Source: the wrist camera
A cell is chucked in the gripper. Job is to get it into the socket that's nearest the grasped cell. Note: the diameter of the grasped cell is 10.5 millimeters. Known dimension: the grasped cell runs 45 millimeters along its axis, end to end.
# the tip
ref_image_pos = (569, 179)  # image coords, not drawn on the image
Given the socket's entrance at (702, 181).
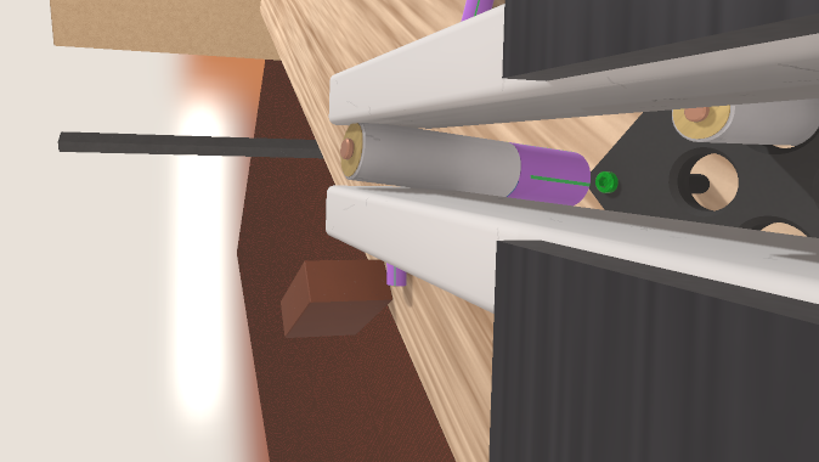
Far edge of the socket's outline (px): (673, 181)
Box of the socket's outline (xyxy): [673, 152, 733, 211]
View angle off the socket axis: 38°
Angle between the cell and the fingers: 91°

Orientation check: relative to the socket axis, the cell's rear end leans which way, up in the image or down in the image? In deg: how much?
Up, 6°

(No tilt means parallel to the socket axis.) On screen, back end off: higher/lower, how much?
Higher, 6°
